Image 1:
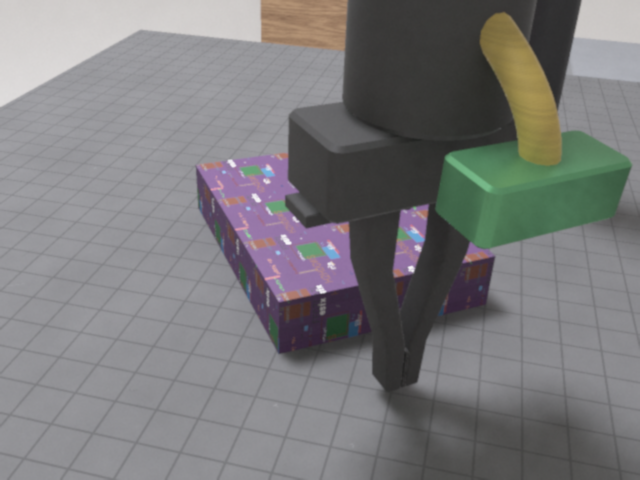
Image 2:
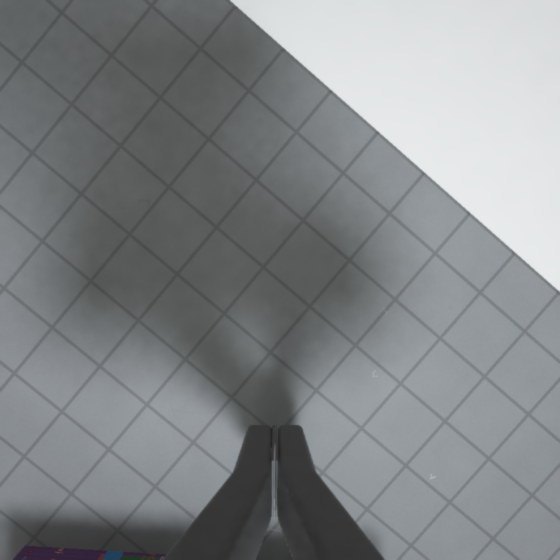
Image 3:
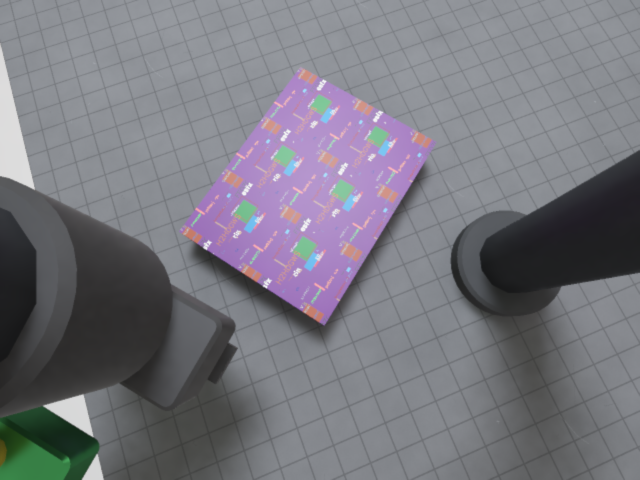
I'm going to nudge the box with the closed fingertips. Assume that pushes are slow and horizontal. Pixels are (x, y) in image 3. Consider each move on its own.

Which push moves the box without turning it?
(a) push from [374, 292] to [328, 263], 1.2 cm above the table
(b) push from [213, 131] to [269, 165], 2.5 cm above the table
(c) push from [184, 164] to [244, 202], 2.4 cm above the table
(b)

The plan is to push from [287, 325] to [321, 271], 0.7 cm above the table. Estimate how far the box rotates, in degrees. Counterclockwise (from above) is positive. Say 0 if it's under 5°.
10

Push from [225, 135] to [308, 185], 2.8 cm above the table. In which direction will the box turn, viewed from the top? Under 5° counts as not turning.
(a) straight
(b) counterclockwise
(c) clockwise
a
